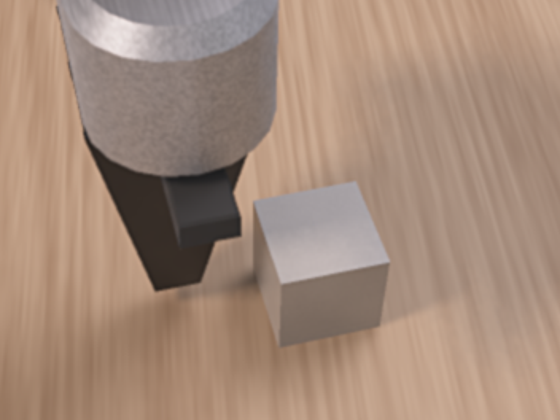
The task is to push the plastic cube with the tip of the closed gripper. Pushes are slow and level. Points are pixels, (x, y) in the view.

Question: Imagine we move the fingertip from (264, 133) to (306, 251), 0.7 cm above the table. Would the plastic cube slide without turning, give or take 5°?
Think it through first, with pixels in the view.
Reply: In the view, it goes mostly down.
The center of mass is at (317, 264). Projected to the push's height, it's at (316, 279).
The push's line passes through the center of mass.
Pushing down, through the center of mass, slides it with almost no turn.
Answer: Yes.
